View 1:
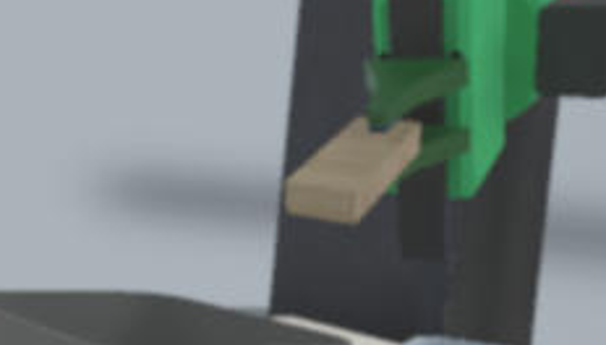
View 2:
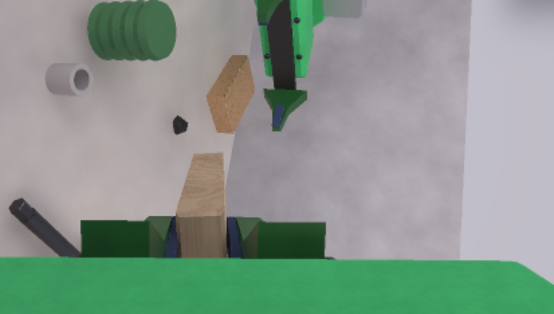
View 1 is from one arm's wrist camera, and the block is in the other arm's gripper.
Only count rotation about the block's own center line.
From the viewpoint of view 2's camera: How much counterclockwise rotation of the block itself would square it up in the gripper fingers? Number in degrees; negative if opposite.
-4.2
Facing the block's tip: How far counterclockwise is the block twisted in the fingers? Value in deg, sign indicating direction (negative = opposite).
-4.2
